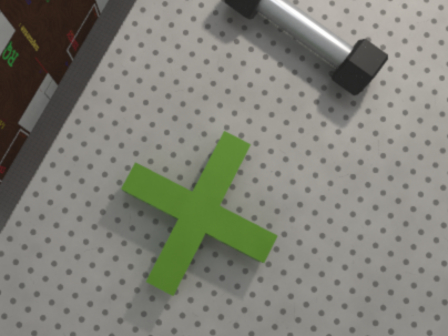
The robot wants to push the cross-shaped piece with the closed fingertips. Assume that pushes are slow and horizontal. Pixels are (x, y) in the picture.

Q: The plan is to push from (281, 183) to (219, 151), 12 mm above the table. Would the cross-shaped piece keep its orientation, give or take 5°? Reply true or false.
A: false

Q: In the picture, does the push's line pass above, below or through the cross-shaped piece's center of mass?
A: Above it

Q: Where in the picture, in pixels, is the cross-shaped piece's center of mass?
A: (198, 213)

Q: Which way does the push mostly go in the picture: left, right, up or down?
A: left
